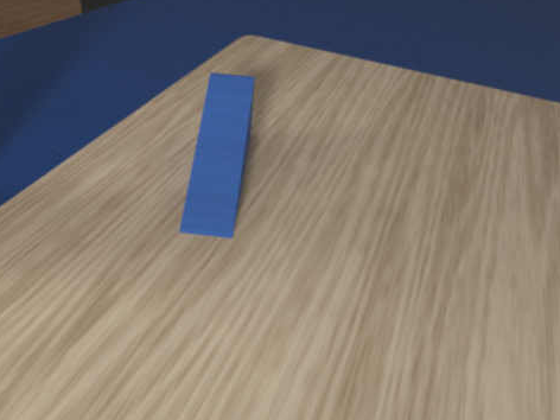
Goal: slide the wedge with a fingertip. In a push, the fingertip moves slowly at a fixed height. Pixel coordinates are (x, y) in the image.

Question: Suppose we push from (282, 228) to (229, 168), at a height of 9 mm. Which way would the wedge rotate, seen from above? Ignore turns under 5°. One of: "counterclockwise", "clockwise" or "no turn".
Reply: clockwise
